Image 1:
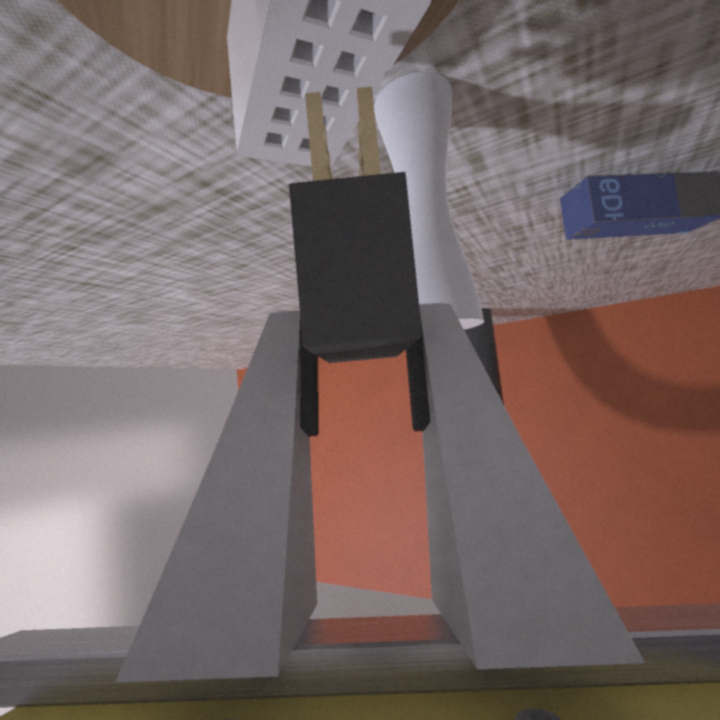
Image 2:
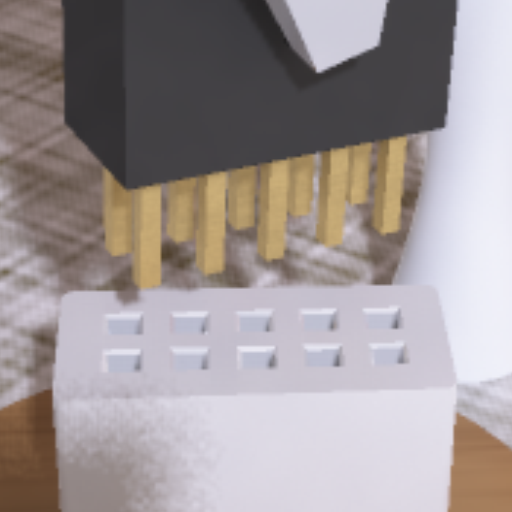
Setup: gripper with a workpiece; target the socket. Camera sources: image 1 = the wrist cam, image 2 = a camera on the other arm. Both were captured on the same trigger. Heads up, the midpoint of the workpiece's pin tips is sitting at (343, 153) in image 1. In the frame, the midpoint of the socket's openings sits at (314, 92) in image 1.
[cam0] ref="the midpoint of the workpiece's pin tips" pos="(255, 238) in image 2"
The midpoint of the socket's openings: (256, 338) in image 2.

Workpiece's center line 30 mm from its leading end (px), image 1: (358, 304)
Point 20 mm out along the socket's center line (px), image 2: (256, 198)
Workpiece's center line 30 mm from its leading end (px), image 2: (264, 14)
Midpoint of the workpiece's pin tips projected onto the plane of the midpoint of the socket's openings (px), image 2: (255, 316)
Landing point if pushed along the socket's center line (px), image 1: (337, 97)
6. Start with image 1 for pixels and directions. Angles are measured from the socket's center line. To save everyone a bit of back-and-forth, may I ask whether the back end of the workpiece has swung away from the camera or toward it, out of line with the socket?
Away
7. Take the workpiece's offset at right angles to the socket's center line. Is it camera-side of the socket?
No.
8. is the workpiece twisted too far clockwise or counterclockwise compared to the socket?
counterclockwise
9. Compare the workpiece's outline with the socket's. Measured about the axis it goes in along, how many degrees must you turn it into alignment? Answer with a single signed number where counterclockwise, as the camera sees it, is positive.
-25 degrees
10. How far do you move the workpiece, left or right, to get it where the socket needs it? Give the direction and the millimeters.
4.5 mm left
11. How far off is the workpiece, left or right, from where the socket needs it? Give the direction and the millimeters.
4.5 mm right
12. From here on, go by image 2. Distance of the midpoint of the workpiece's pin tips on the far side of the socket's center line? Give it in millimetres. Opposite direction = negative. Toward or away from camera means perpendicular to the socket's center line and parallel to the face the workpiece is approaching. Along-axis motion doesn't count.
4.9
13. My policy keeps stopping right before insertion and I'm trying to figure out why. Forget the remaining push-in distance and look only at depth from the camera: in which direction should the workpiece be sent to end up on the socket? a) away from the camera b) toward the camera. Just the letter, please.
b
